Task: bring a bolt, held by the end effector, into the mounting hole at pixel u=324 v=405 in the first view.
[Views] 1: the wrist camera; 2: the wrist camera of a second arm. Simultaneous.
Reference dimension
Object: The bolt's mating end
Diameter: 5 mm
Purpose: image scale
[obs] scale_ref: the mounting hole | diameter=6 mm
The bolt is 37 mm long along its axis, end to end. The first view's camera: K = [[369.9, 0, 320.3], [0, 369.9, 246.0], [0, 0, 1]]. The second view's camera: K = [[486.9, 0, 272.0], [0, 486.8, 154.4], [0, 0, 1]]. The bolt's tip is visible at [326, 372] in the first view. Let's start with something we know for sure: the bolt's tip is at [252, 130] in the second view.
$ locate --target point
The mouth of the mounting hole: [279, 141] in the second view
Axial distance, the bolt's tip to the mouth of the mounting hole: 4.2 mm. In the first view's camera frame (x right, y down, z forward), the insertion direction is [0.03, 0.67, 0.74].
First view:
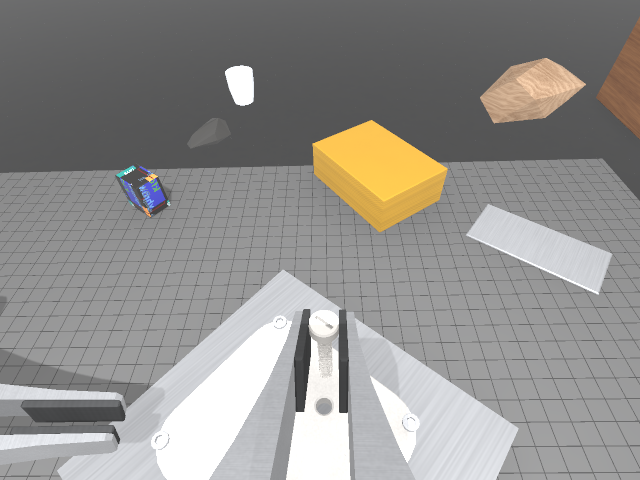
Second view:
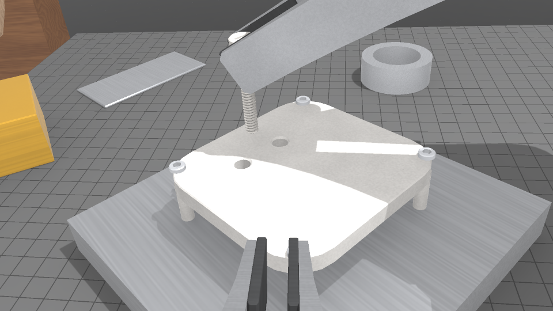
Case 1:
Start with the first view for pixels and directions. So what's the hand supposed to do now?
Move the bolt 1 mm left and 10 mm to the near side. Then guide it straight in.
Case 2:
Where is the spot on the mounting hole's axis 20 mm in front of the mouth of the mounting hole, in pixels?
[322, 383]
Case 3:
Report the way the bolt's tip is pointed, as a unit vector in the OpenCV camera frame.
[0.03, 0.67, 0.74]
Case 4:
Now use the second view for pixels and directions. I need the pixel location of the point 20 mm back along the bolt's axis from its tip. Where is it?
[247, 82]
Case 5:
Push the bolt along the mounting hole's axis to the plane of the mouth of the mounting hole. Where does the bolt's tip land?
[253, 139]
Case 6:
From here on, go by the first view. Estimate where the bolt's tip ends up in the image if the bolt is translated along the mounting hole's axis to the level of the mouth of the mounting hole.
[326, 377]
